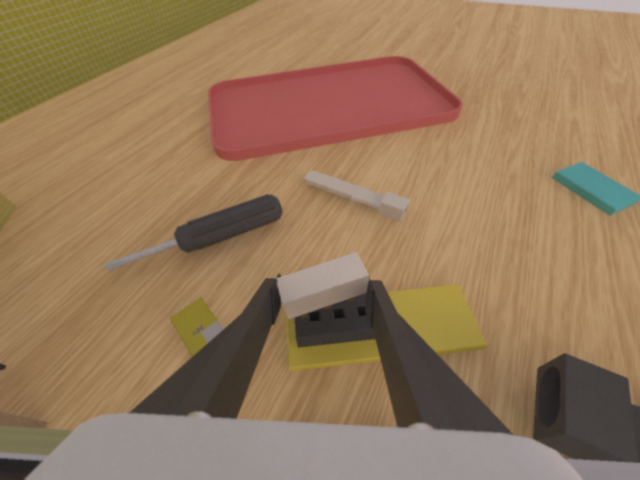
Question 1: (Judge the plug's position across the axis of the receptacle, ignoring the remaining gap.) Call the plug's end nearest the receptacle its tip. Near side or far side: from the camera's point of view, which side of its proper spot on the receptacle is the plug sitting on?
Far side

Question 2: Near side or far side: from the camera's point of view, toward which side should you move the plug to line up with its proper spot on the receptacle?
Near side

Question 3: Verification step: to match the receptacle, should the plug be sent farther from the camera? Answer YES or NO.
NO

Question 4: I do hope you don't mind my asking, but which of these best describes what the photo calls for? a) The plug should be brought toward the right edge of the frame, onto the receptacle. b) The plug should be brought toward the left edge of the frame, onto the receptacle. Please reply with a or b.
a

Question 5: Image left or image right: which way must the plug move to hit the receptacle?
Image right

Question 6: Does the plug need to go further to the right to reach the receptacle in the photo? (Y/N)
Y

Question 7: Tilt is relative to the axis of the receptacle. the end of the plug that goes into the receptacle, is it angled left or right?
right

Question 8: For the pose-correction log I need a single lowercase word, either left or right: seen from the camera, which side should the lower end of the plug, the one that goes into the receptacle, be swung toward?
left

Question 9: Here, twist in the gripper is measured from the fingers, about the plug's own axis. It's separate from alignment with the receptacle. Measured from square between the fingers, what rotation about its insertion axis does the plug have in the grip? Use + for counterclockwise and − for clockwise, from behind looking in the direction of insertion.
19.5°

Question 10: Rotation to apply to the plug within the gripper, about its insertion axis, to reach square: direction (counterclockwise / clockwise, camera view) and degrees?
clockwise, 19.5°

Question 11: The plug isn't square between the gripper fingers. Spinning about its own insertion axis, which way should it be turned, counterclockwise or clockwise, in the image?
clockwise

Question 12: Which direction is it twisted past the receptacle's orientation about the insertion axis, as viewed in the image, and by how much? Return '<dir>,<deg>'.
counterclockwise,11.1
